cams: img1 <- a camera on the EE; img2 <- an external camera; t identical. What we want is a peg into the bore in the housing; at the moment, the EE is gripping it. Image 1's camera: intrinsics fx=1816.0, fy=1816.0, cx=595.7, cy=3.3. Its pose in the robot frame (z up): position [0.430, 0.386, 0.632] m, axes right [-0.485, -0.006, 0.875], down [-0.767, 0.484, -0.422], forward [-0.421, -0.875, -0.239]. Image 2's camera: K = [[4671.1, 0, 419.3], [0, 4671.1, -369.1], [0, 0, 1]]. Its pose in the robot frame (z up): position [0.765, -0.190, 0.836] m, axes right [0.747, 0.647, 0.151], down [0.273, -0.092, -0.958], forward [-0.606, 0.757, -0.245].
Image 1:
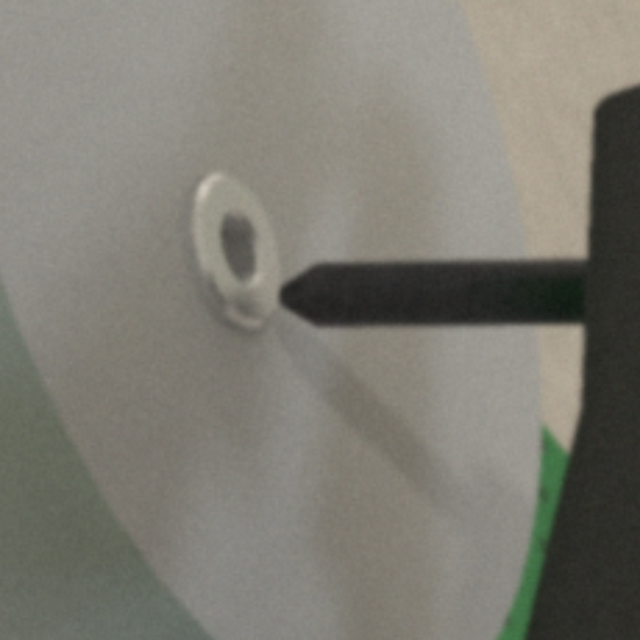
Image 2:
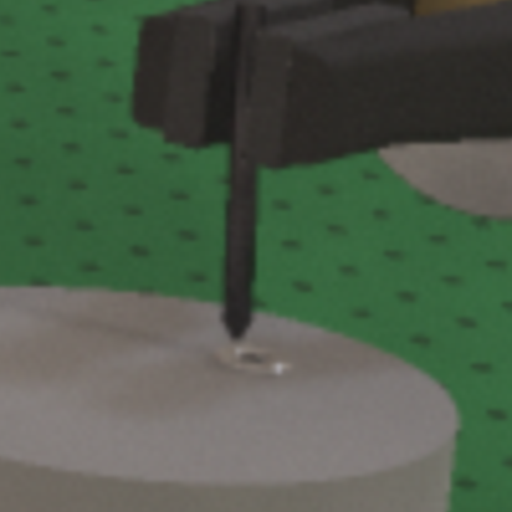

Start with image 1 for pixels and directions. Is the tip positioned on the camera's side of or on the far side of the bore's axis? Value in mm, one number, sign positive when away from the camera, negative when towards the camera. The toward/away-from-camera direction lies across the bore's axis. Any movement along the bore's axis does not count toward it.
2

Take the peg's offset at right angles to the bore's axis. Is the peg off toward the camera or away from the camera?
away from the camera
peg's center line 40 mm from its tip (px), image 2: [248, 56]
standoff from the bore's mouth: 1 mm
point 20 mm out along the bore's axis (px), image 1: [503, 168]
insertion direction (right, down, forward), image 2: [-0.12, 0.99, 0.12]
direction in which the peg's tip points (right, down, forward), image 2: [-0.04, 0.99, -0.11]
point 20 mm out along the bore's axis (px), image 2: [269, 219]
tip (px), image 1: [283, 295]
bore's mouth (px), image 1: [242, 248]

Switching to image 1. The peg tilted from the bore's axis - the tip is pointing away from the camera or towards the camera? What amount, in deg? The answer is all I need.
towards, 0.3°
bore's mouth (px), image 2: [253, 356]
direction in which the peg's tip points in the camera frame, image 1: [-0.96, 0.06, 0.27]
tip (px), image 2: [236, 339]

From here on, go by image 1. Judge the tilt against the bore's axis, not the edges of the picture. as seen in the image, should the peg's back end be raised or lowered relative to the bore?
it should be raised.

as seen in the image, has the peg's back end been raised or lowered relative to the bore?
it's been lowered.
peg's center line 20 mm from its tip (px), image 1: [557, 291]
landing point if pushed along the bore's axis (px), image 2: [235, 348]
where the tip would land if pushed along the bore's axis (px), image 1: [268, 300]
